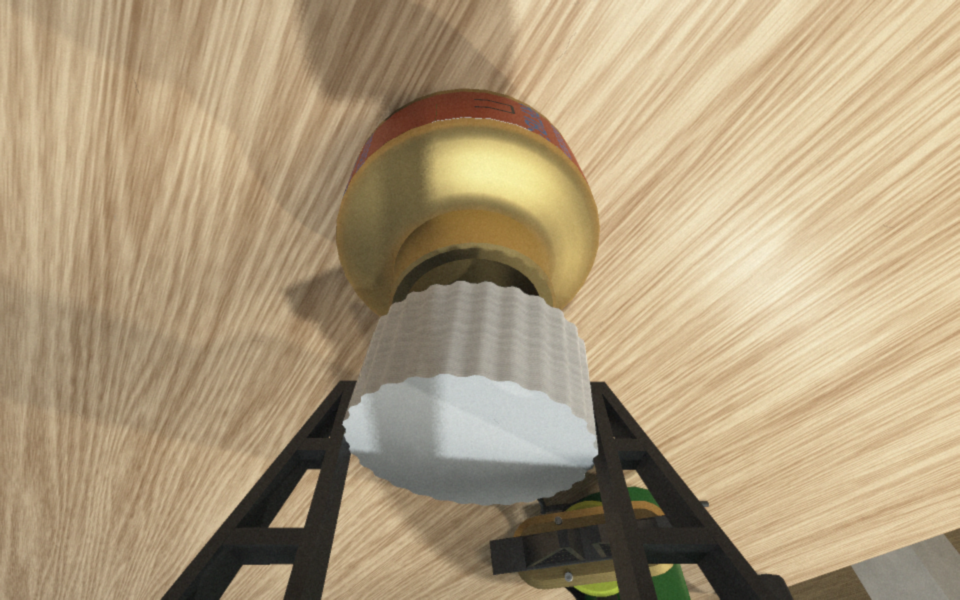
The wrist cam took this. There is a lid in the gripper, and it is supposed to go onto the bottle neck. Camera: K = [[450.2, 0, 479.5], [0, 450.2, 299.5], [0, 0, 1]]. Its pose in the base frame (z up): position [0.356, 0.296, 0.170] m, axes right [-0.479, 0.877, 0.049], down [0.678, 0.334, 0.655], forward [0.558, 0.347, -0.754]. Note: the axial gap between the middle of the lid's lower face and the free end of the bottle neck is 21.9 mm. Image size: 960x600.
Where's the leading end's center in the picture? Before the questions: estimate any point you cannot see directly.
(478, 361)
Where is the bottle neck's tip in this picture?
(472, 314)
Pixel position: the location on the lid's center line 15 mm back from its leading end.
(473, 408)
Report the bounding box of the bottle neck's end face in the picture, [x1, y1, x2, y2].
[391, 248, 552, 367]
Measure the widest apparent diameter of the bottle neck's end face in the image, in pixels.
161
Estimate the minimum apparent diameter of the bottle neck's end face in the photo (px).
118
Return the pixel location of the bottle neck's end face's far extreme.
(476, 367)
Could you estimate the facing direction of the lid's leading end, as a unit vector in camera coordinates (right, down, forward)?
[0.08, -0.68, 0.73]
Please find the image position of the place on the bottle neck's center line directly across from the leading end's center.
(475, 368)
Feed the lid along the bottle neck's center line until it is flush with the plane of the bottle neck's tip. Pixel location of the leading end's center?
(474, 307)
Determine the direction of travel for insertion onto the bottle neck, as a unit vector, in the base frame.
[0.00, 0.00, -1.00]
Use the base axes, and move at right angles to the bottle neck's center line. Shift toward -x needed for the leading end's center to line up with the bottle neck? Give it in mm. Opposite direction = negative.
-2.8
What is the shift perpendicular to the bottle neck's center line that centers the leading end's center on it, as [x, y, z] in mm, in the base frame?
[2.8, 0.8, 0.0]
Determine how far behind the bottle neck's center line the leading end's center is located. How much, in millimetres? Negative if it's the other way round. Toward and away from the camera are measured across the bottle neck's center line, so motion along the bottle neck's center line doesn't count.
-2.8
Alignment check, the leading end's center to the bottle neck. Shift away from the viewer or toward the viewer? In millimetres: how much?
2.8 mm away
